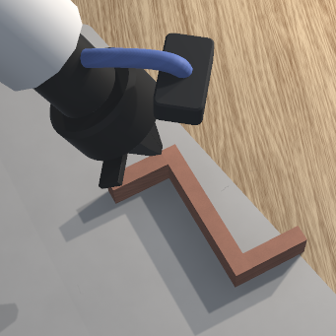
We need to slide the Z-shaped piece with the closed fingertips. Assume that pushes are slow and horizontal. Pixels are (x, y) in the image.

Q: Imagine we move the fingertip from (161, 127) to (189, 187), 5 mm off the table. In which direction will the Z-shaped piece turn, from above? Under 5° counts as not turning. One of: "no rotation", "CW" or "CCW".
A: no rotation
